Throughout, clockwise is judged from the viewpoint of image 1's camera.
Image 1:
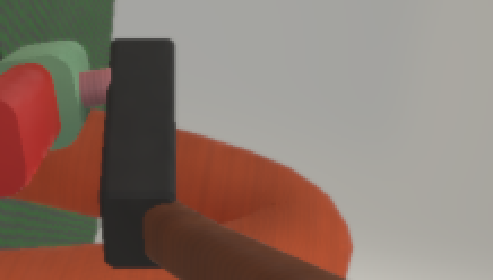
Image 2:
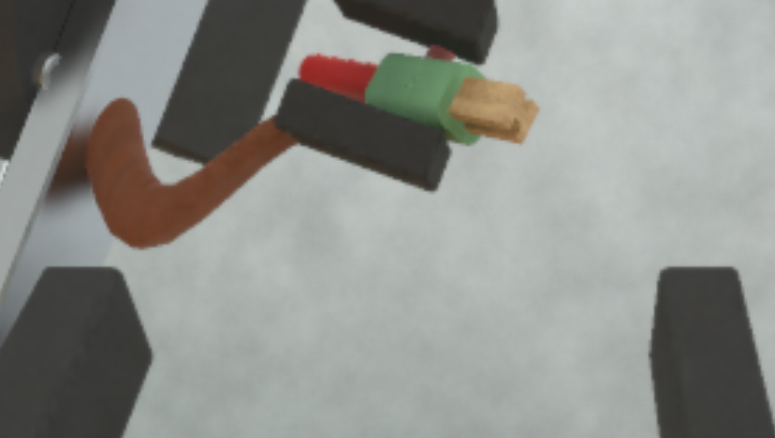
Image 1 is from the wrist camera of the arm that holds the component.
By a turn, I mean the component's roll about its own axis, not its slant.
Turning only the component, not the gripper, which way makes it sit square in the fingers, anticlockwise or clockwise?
clockwise
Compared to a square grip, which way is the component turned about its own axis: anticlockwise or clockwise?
anticlockwise
